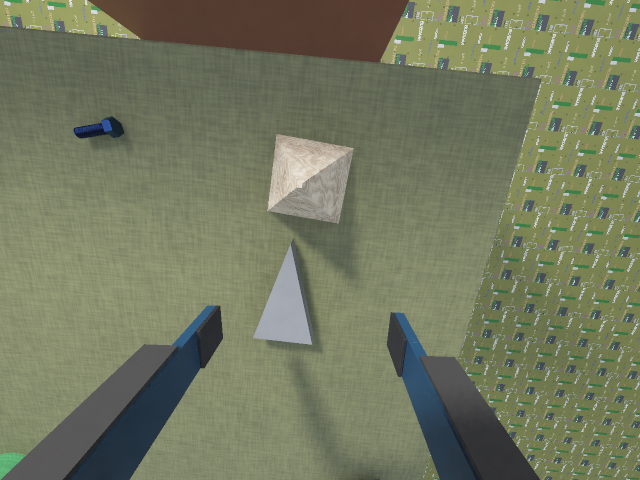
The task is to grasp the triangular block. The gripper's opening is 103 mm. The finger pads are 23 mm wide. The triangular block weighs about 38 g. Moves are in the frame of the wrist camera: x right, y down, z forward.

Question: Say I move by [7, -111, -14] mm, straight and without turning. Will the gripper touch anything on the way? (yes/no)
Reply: no
